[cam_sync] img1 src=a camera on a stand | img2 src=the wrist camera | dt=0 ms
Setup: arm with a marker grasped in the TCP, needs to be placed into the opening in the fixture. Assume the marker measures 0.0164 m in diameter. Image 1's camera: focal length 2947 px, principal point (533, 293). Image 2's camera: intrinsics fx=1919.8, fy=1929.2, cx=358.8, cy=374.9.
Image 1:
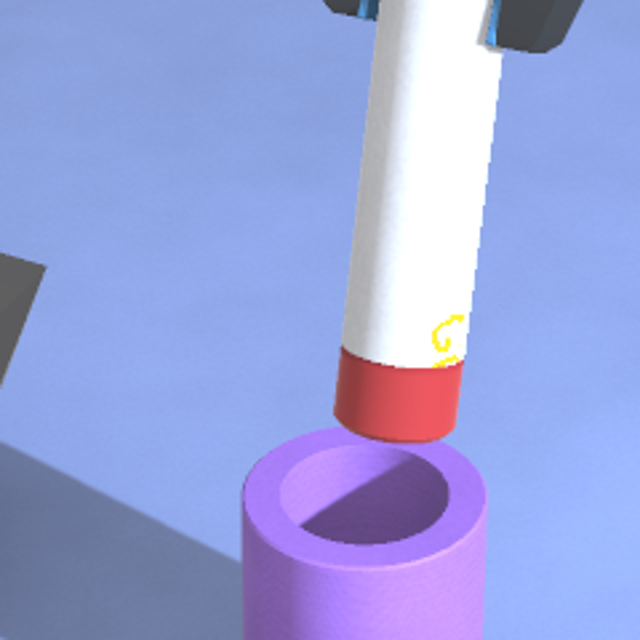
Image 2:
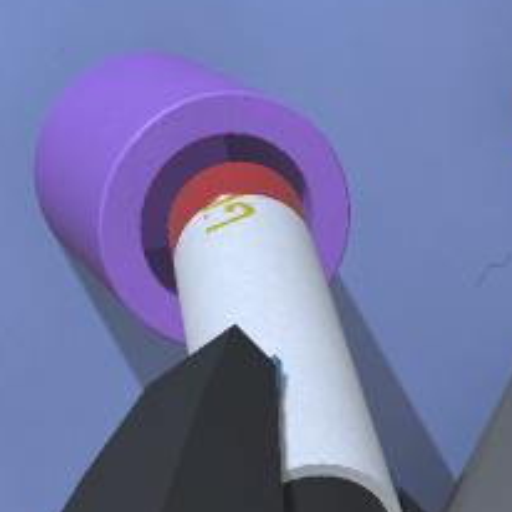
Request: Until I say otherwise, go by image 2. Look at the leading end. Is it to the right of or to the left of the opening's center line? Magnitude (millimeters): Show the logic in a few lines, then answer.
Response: Leading end at (235, 222), opening at (228, 223)
Gap along the axis ≈ 12.3 mm
Pushed straight in, it lands at (206, 202)
Its miss has a component of 21.1 px to the left
Scale that way ≈ 7.62 px/mm
Offset = 21.1 / 7.62 = 2.8 mm
So: Left, 2.8 mm

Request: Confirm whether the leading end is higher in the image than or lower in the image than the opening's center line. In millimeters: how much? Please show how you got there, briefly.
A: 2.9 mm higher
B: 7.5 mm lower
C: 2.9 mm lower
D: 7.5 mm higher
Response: Leading end at (235, 222), opening at (228, 223)
Gap along the axis ≈ 12.3 mm
Pushed straight in, it lands at (206, 202)
Its miss has a component of 22.8 px toward the top of the picture
Scale that way ≈ 7.8 px/mm
Offset = 22.8 / 7.8 = 2.9 mm
So: A

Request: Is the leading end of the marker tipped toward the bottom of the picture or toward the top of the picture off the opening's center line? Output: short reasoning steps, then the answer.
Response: Leading end at (235, 222)
50 mm back along its center line: (286, 429)
If it were straight, that would be at (389, 327)
The difference has a component of 96.1 px toward the bottom of the picture
At about 9.87 px/mm, that's 96.1 / 9.87 = 9.7 mm
Its back end leans asin(9.7 / 50) = 11° that way, so its leading end points toward the top of the picture
So: Up
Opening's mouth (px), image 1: (364, 493)
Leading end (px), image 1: (393, 425)
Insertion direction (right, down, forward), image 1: [-0.04, 0.85, 0.53]
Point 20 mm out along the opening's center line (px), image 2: (278, 258)
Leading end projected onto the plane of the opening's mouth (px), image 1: (392, 500)

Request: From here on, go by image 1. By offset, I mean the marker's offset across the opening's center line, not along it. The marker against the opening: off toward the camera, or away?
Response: toward the camera

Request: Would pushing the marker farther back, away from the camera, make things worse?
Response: No
